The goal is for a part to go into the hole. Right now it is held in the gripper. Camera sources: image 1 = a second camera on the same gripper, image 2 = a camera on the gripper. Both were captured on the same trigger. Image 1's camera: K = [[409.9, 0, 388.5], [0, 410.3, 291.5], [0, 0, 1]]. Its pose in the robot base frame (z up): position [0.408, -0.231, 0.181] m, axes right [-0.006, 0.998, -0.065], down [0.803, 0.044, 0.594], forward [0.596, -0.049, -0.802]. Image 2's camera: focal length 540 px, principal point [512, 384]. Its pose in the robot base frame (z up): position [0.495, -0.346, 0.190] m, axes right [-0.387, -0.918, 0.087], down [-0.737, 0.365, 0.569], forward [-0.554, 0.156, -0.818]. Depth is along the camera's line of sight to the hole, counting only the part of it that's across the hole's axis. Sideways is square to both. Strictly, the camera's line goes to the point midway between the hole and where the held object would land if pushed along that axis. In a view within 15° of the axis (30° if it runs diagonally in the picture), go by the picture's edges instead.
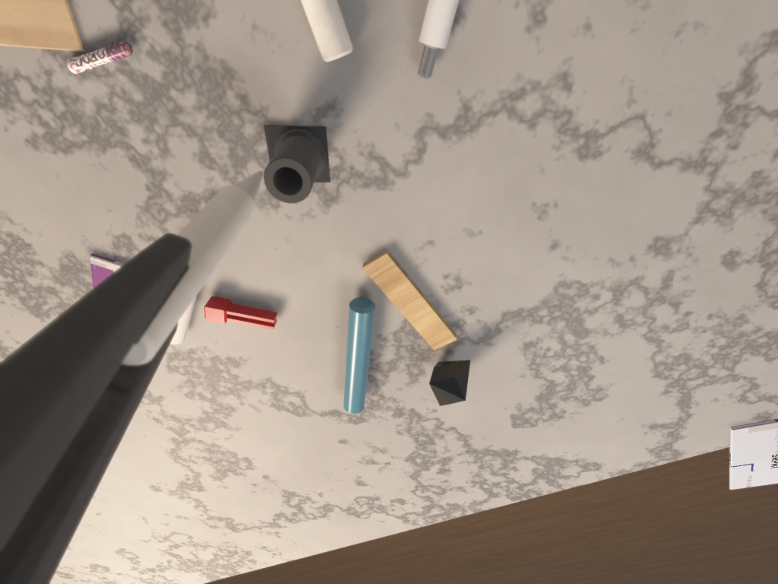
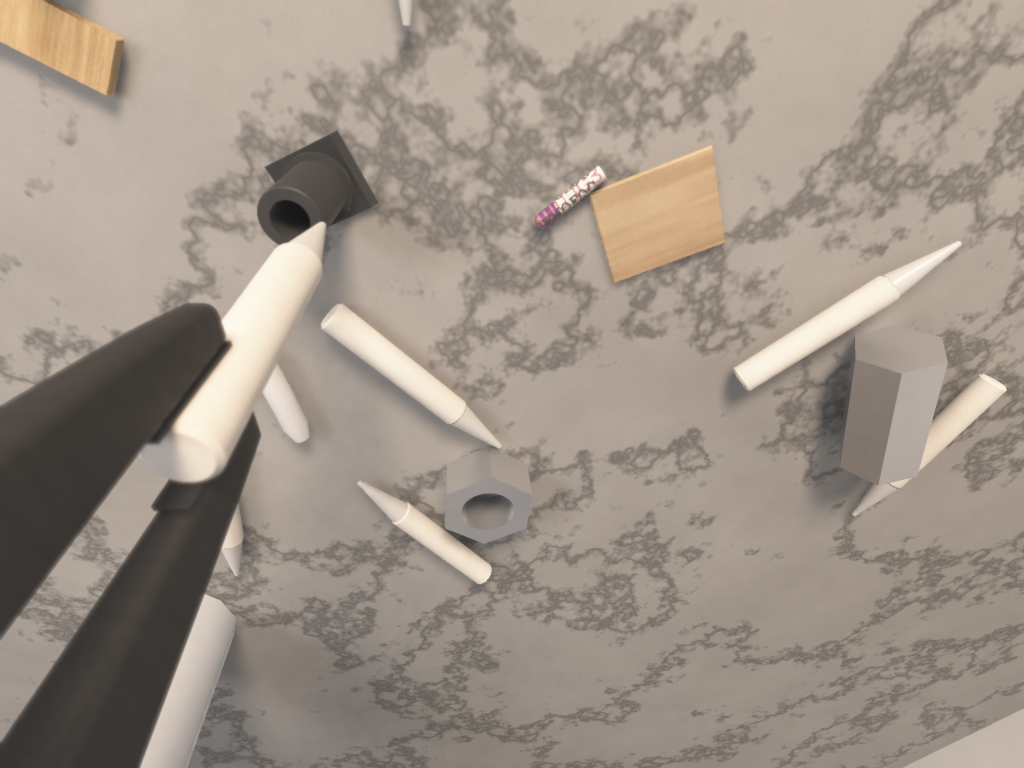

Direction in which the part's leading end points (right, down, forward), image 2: [-0.06, -0.59, 0.80]
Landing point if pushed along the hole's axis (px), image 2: [325, 221]
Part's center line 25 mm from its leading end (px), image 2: [299, 261]
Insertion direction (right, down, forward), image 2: [-0.01, -0.60, 0.80]
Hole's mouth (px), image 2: [290, 219]
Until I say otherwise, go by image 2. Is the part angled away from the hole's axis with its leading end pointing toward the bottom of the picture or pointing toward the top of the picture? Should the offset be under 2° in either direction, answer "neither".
neither
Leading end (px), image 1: [260, 173]
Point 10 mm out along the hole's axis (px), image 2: [278, 232]
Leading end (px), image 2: [322, 225]
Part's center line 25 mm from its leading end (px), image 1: [238, 200]
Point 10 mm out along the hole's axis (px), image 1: [282, 191]
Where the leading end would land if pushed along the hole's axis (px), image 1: [262, 170]
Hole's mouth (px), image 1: [287, 181]
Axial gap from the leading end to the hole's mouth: 3.3 mm
